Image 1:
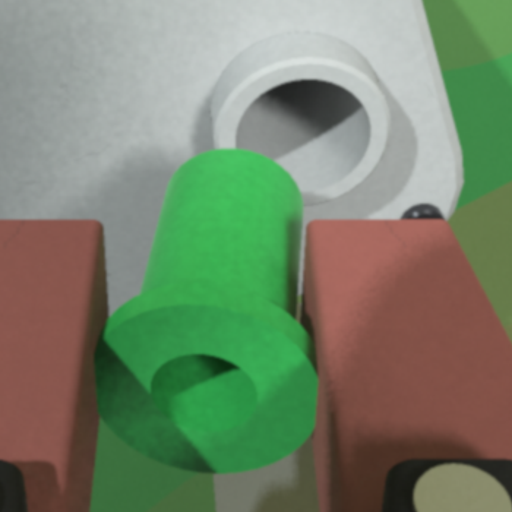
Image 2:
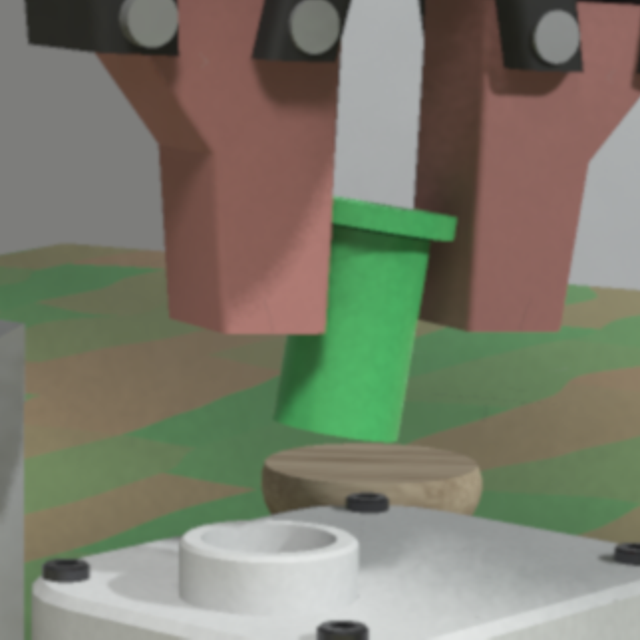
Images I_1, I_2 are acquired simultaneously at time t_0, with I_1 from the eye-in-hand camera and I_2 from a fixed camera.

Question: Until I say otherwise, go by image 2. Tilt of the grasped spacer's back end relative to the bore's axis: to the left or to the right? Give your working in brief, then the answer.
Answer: Tip at (334, 429)
10 mm back along its center line: (353, 315)
If it were straight, that would be at (335, 315)
The difference has a component of 17.9 px to the right
At about 11.55 px/mm, that's 17.9 / 11.55 = 1.5 mm
Its back end leans asin(1.5 / 10) = 9° that way, so its tip points to the left
Answer: right
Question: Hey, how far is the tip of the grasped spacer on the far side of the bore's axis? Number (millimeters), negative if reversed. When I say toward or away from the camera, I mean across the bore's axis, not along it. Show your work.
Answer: Image 2: tip at (334, 429), bore at (268, 538)
Image 1: tip at (233, 206), bore at (303, 137)
Let g be the gap along the axis, d the offset away from image 2's camera, and s the offset to the right in image 2
s ≈ 5.6 mm
In image 2 it looks 9.4 mm out along the axis: 0.98 g + 0.21 d = 9.4
In image 1 it looks -6.6 mm across the axis (right is positive): -0.7 d - 0.72 s = -6.6
Solving: g = 8.8 mm, d = 3.7 mm
Answer: +3.7
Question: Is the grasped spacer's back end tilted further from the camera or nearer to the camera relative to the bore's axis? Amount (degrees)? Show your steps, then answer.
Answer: If it were straight, the grasped spacer would be seen about 80° from end-on
It's seen about 85° from end-on
Its back end leans 85 - 80 = 5° further from the camera, so its tip points nearer to the camera
Answer: further, 5°
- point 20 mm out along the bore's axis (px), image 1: (342, 294)
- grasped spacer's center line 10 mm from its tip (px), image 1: (220, 290)
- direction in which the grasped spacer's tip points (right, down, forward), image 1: [0.12, -0.51, 0.85]
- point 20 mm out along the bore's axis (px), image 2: (270, 306)
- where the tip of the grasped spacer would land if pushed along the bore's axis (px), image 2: (333, 529)
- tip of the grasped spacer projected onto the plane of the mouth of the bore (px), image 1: (225, 144)
